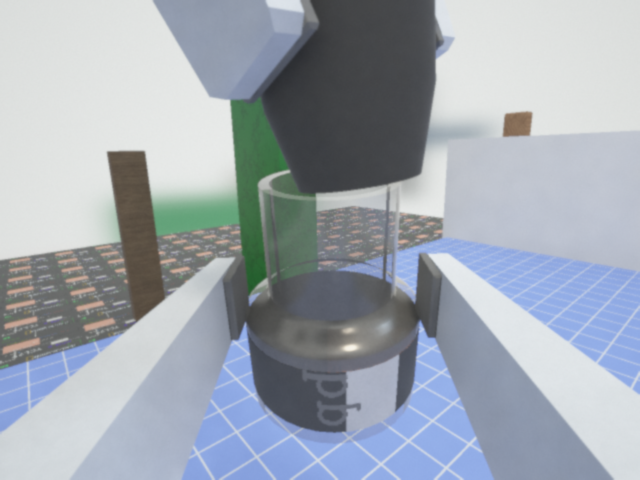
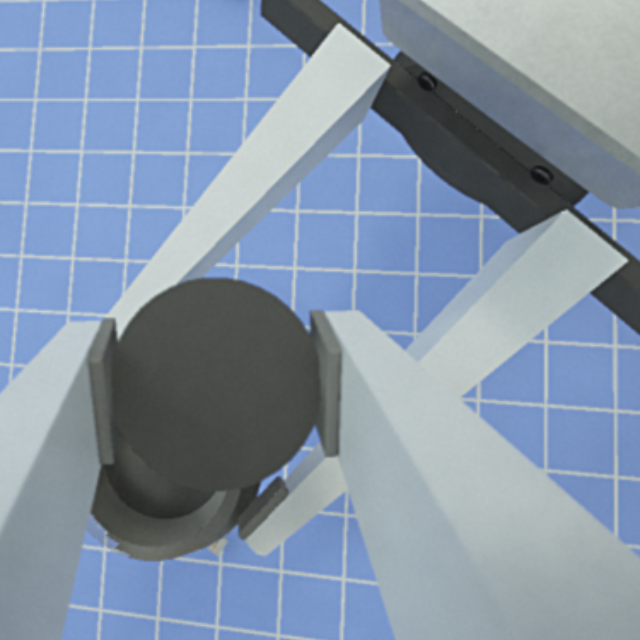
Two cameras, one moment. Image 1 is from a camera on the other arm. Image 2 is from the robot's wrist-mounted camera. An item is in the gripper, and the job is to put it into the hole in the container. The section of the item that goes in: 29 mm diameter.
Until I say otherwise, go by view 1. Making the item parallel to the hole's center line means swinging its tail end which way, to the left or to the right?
right
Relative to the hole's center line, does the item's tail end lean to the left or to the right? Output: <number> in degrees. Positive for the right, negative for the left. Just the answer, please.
-8
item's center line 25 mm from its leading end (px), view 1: [338, 28]
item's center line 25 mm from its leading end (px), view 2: [215, 380]
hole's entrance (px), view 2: [153, 464]
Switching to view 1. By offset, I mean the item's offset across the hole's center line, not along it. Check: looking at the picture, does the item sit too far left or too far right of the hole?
Too far right
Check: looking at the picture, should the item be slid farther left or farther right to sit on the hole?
Farther left
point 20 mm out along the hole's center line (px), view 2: [140, 476]
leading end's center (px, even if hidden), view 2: [214, 360]
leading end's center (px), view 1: [358, 180]
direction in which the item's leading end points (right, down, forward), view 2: [0.04, 0.03, 1.00]
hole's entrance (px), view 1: [329, 180]
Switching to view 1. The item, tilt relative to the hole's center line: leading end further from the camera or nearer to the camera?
nearer
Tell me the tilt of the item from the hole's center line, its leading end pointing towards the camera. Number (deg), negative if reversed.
7
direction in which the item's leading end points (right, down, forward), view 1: [0.16, 0.95, 0.26]
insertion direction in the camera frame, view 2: [0.04, 0.22, 0.97]
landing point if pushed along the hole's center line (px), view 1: [358, 207]
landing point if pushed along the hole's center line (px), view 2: [214, 362]
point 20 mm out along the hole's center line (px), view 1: [327, 91]
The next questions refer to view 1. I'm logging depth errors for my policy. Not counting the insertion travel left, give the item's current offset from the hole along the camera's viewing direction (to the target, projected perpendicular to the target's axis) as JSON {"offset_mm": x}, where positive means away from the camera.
{"offset_mm": -21.9}
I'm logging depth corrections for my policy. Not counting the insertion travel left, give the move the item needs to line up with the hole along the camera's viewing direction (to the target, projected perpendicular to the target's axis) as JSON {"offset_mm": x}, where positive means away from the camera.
{"offset_mm": 21.9}
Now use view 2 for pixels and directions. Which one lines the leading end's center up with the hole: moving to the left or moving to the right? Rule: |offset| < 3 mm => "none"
left
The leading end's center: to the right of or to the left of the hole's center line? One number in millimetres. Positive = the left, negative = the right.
-11.9
